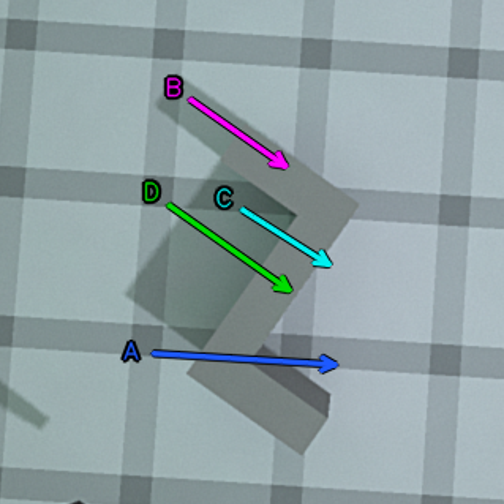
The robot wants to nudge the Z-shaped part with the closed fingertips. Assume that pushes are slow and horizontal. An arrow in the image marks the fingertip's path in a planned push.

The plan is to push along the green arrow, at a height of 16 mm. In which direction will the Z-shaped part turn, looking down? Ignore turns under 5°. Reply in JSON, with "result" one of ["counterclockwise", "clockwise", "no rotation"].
{"result": "no rotation"}

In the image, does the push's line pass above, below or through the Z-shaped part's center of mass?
Through it

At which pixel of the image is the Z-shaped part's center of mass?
(278, 284)

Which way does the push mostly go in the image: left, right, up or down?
right
